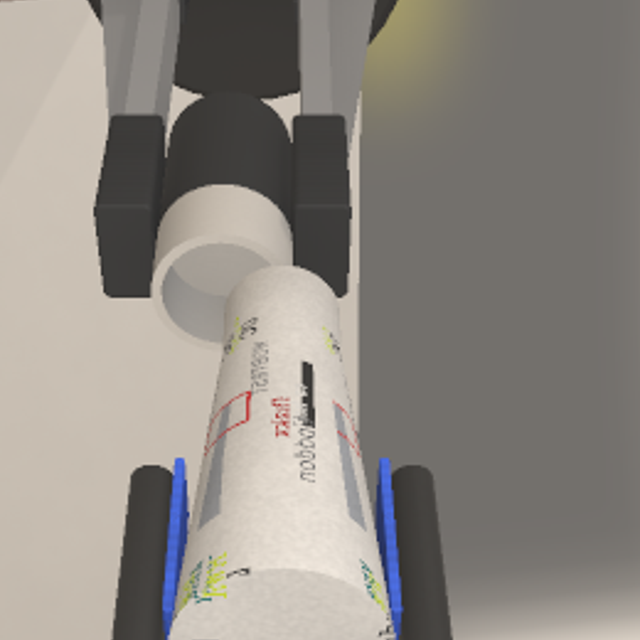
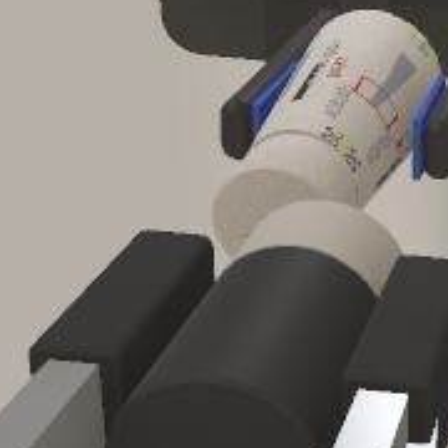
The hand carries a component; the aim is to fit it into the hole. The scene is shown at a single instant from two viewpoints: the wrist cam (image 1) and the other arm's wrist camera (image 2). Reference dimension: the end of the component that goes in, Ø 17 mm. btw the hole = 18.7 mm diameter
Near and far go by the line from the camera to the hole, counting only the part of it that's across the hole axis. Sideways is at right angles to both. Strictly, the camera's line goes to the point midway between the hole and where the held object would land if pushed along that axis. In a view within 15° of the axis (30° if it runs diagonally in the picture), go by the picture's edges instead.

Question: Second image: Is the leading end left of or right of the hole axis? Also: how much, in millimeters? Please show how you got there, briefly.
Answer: Leading end at (272, 224), hole at (326, 277)
Gap along the axis ≈ 8.2 mm
Pushed straight in, it lands at (254, 250)
Its miss has a component of 75.1 px left
Scale that way ≈ 7.92 px/mm
Offset = 75.1 / 7.92 = 9.5 mm
Answer: 9.5 mm left
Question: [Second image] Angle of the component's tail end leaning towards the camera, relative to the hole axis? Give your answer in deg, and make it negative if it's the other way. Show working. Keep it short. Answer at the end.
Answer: Leading end at (272, 224)
50 mm back along its center line: (356, 108)
If it were straight, that would be at (356, 108)
The difference has a component of 0.0 px closer to the camera
At about 5.4 px/mm, that's 0.0 / 5.4 = 0.0 mm
Its tail end leans asin(0.0 / 50) = 0° that way
Answer: 0
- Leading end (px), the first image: (282, 311)
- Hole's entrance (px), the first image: (222, 294)
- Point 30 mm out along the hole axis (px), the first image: (215, 424)
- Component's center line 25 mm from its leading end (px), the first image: (282, 423)
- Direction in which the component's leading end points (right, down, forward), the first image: [0.00, -0.73, 0.69]
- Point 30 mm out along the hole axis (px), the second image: (374, 191)
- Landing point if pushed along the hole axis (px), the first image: (282, 278)
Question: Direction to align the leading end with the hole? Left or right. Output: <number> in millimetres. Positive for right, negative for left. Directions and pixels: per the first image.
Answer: -9.1
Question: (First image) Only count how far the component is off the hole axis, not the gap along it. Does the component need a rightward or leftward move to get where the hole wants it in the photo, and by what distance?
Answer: Leftward, 9.1 mm
